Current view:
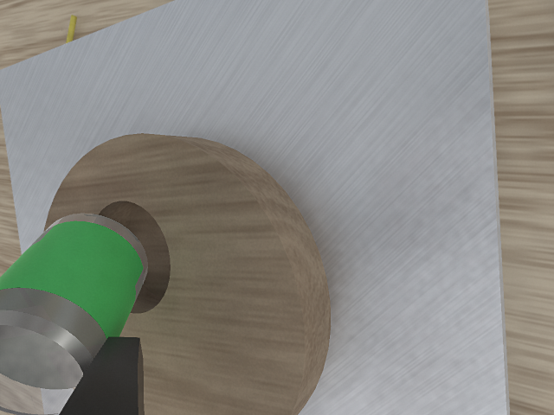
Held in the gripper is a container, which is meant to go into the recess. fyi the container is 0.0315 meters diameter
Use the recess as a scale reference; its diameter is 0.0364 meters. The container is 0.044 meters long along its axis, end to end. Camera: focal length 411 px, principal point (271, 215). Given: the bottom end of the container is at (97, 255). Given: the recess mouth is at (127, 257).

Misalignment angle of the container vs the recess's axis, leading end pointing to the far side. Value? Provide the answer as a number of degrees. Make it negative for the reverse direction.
22
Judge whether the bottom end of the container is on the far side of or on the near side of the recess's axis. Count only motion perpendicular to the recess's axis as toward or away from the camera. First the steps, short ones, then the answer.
Leading end at (97, 255), recess at (127, 257)
Gap along the axis ≈ 8.0 mm
Pushed straight in, it lands at (118, 250)
Its miss has a component of 6.4 px to the far side
Scale that way ≈ 2.14 px/mm
Offset = 6.4 / 2.14 = 3.0 mm
Answer: Far side
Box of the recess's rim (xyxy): [89, 201, 170, 313]
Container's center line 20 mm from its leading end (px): (69, 298)
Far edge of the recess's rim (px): (91, 266)
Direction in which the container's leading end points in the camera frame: [0.00, -0.47, 0.88]
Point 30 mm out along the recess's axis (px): (34, 281)
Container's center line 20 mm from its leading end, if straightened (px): (32, 270)
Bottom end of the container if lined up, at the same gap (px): (106, 263)
